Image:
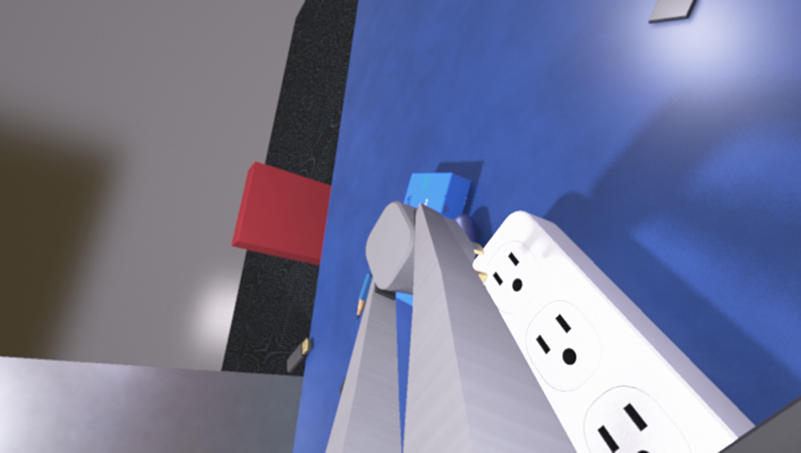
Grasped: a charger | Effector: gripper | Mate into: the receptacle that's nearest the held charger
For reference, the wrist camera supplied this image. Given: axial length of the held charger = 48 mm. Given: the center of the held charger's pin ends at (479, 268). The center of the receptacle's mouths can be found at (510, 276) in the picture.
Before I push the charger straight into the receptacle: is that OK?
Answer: Yes. It's lined up and straight, so push it straight in.

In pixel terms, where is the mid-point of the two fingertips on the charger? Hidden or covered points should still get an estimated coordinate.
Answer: (404, 244)

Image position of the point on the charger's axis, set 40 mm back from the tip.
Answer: (404, 248)

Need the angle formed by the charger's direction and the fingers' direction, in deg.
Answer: 71 degrees

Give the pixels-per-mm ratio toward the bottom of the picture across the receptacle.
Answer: 2.1

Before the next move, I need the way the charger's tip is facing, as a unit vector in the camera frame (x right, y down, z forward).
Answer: [0.83, 0.25, 0.50]

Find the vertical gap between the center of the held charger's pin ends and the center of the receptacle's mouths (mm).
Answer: 20.4 mm

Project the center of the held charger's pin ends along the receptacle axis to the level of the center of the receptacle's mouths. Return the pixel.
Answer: (511, 276)

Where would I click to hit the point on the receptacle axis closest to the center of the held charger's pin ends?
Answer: (478, 267)
